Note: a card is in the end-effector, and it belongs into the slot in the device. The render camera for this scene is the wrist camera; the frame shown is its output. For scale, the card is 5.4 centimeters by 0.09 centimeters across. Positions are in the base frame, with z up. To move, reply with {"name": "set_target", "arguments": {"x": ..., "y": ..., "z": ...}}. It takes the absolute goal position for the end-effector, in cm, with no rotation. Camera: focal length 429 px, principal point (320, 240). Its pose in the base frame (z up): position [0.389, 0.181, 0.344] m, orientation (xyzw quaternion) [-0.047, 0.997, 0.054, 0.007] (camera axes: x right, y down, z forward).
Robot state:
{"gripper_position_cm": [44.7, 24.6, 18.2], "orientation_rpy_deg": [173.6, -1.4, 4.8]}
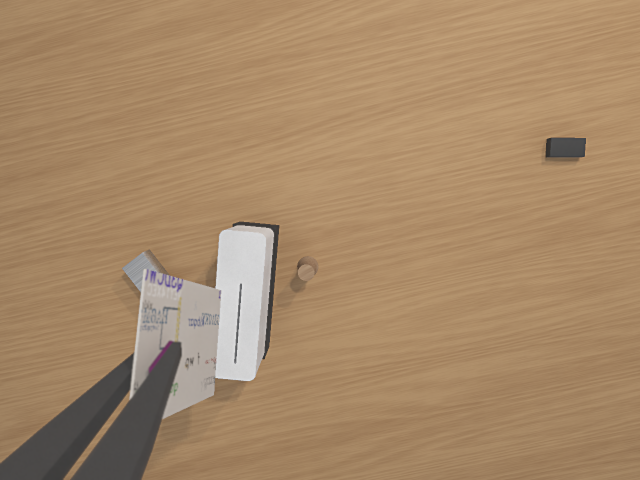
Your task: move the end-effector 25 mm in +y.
{"name": "set_target", "arguments": {"x": 44.7, "y": 27.1, "z": 18.2}}
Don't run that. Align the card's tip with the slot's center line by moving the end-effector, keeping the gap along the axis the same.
{"name": "set_target", "arguments": {"x": 44.7, "y": 25.3, "z": 18.2}}
